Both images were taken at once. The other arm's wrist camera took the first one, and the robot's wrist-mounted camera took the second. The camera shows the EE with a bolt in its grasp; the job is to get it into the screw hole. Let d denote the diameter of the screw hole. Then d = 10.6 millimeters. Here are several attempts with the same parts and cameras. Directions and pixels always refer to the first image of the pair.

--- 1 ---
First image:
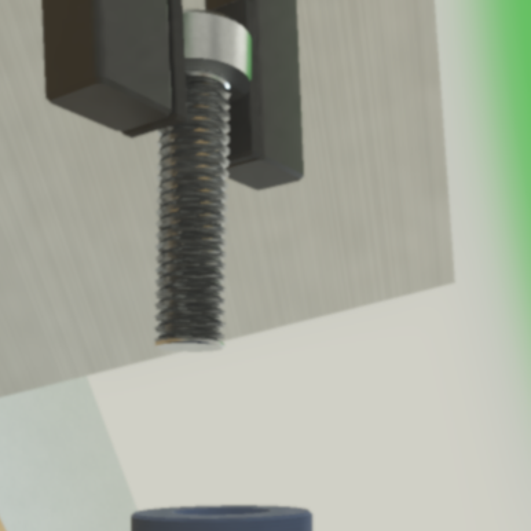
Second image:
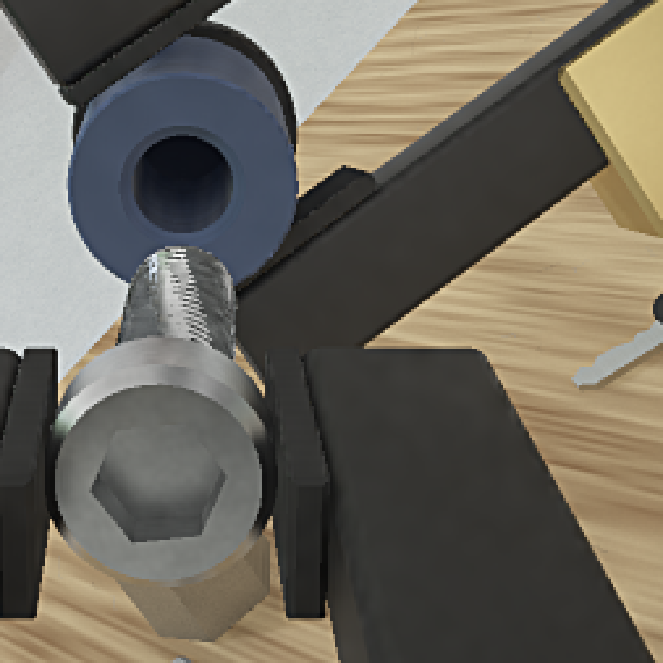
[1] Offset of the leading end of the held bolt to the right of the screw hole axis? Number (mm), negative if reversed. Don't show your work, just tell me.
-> -4.0
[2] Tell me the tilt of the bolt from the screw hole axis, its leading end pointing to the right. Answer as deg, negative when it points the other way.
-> -2
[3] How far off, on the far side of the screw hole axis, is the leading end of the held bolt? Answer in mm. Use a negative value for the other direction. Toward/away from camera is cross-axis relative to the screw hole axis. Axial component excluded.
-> +2.5
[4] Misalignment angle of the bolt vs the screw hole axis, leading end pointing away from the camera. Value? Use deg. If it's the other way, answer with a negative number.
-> -1
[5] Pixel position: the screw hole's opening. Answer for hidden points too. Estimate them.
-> (221, 511)
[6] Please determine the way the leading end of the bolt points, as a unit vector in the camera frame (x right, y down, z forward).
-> [-0.02, 1.00, -0.02]

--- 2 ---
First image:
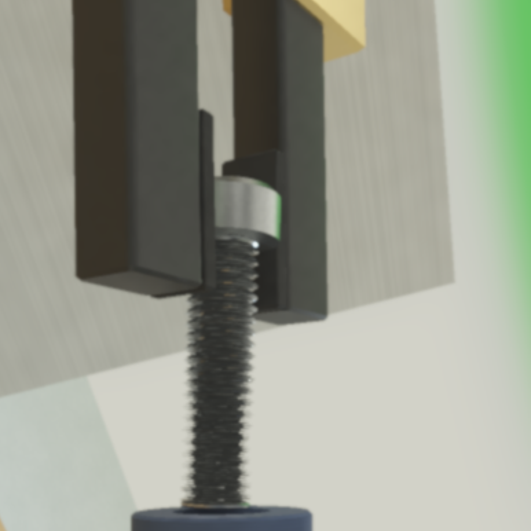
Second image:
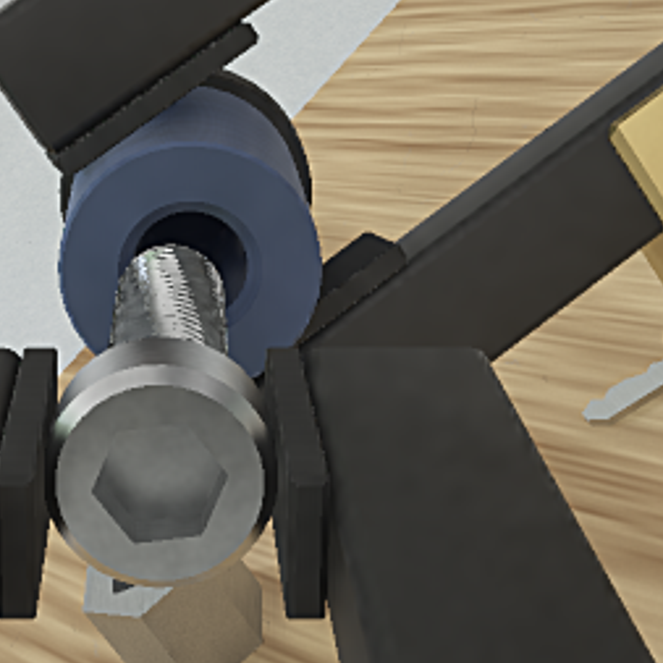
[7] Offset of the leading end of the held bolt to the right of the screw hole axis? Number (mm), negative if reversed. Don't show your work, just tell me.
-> -0.8
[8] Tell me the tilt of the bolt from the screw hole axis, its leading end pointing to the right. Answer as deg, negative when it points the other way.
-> -3
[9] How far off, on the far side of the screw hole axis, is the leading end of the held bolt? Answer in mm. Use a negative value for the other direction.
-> +2.7
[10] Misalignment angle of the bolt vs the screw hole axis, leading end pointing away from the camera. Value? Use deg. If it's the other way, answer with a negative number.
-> 0
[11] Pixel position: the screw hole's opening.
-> (221, 511)
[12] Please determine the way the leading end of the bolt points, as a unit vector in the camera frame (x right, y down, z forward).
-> [-0.03, 1.00, -0.01]

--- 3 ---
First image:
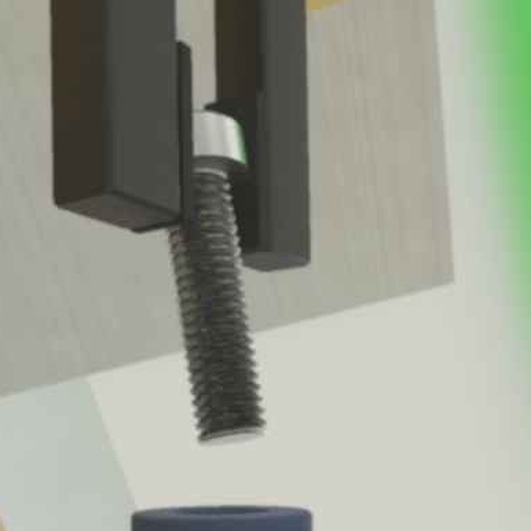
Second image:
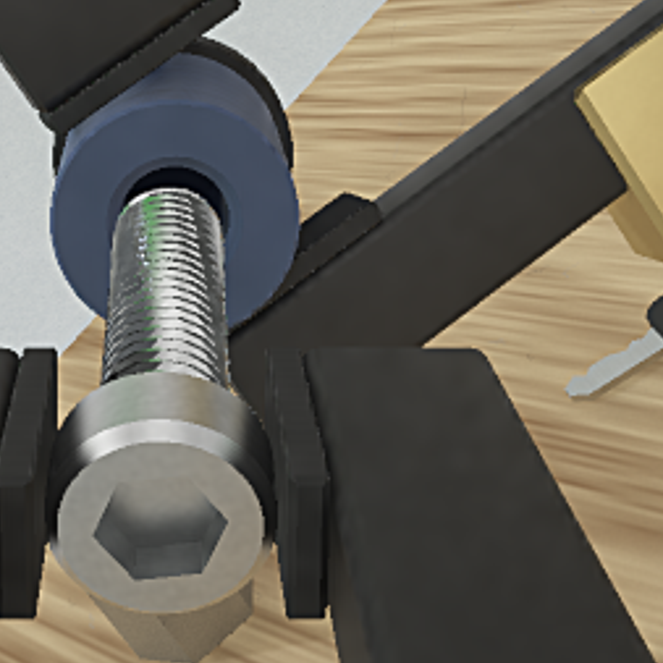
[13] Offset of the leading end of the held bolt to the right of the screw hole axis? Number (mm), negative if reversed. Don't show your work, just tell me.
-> +1.7
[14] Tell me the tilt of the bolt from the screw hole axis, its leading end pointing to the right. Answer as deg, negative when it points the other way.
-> +8
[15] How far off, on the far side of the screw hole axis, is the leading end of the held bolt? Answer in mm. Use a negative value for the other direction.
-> -0.4
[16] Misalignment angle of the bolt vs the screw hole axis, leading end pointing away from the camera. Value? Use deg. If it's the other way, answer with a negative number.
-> -6
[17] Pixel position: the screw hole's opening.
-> (221, 511)
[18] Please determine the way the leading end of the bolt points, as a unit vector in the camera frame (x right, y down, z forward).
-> [0.15, 0.98, -0.12]

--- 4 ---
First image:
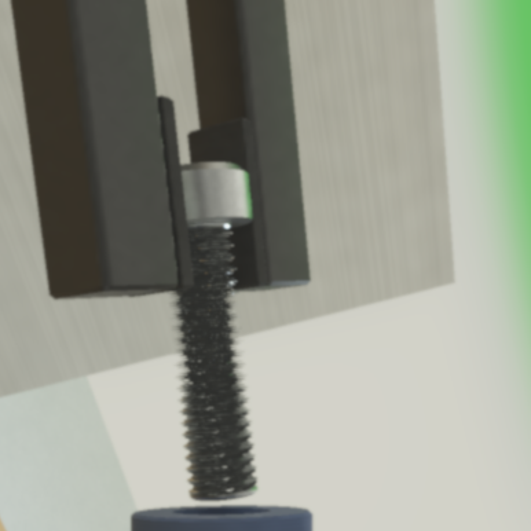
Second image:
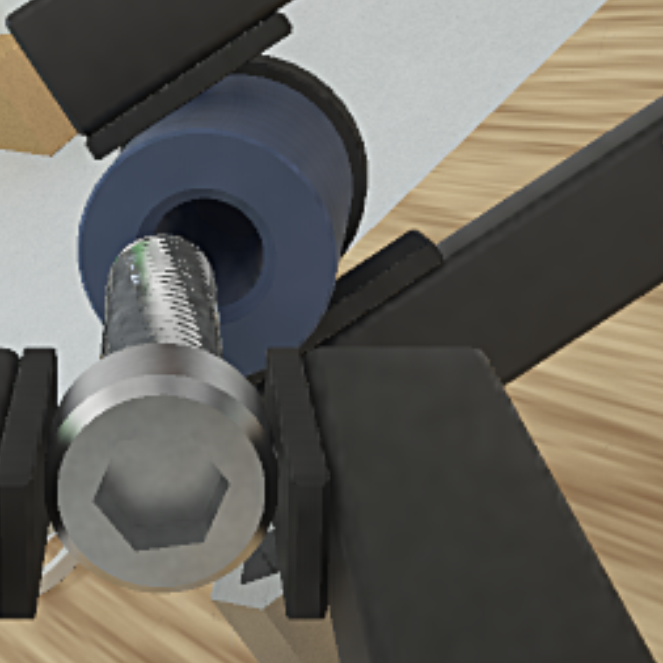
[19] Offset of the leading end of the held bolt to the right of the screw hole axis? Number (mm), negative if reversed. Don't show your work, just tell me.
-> +0.4
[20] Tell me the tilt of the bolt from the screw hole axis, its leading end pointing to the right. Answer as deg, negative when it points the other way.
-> +5
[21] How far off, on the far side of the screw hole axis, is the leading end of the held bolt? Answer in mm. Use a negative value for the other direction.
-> +4.2
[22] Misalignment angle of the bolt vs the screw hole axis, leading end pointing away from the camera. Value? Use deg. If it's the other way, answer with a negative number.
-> +8
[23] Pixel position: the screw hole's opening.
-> (221, 511)
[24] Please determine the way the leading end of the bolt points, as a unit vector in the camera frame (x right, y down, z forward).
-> [0.11, 0.99, 0.13]

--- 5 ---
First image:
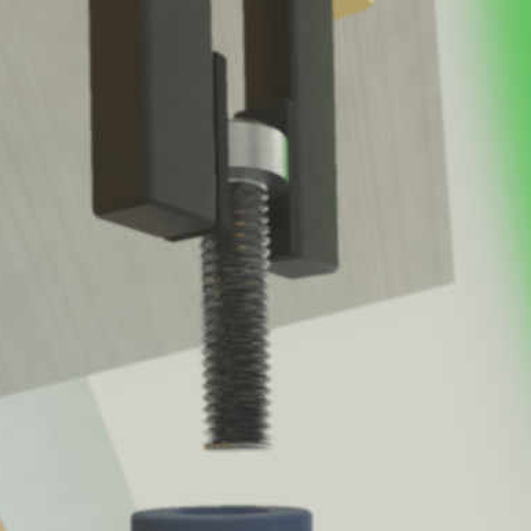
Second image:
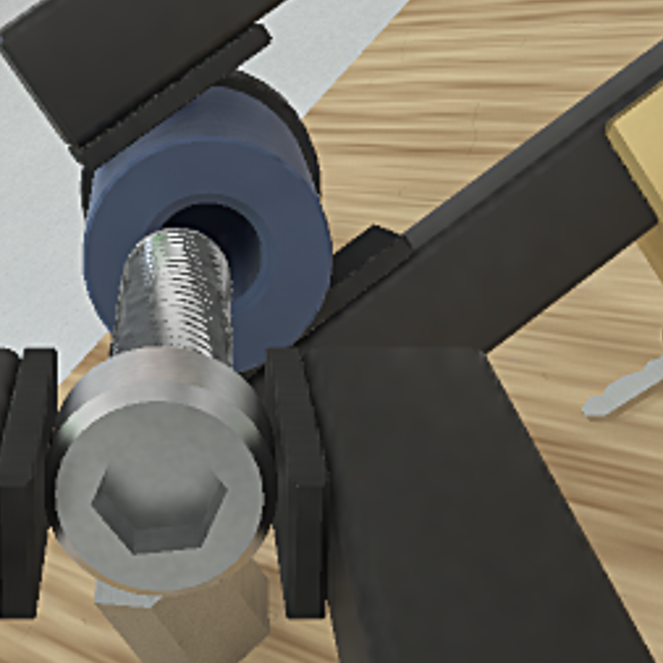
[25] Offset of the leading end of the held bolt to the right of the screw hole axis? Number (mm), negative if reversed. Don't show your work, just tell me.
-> +2.4
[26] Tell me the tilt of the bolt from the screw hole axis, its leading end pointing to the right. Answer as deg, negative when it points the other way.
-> 0
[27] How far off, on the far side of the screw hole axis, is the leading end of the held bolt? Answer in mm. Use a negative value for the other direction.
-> +2.0
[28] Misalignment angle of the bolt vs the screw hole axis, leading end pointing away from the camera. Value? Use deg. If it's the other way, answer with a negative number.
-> -3
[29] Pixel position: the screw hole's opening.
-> (221, 511)
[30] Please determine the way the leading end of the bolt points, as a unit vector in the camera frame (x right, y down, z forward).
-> [0.02, 1.00, -0.06]
